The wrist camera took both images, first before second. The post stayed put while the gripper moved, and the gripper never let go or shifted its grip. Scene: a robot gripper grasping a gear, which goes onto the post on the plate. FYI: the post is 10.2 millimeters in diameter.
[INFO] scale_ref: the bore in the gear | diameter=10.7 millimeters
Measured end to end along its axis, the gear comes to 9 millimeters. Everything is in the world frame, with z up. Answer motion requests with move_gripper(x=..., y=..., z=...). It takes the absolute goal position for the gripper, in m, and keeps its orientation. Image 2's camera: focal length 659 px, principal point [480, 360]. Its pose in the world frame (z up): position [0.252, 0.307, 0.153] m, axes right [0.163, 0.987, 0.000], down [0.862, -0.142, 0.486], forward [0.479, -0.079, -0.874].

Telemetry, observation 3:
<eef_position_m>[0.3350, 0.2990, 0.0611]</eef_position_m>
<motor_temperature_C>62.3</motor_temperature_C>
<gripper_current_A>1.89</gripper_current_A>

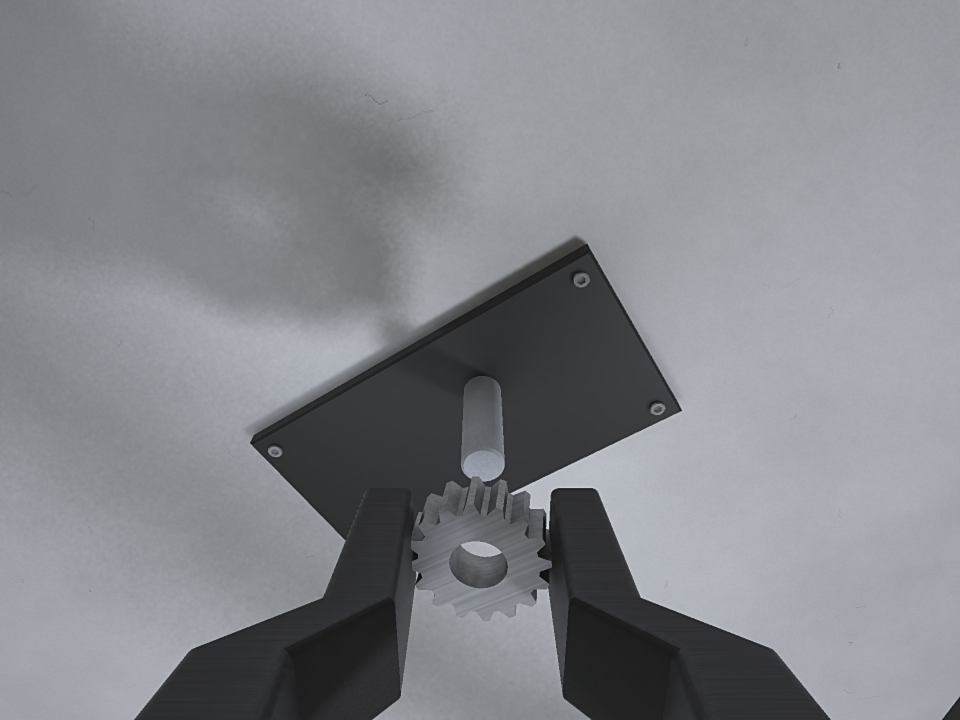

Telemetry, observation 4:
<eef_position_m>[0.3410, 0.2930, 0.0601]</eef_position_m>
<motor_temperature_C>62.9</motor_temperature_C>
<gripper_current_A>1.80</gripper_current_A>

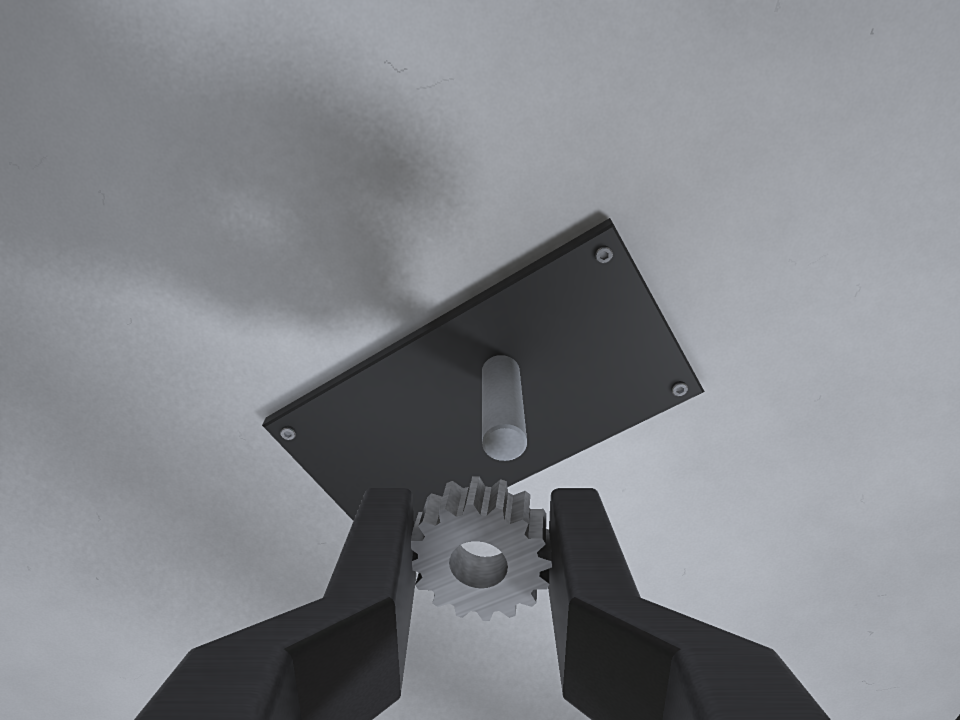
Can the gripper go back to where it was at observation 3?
move_gripper(x=0.3350, y=0.2990, z=0.0611)
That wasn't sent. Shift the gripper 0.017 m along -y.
move_gripper(x=0.3410, y=0.2760, z=0.0601)
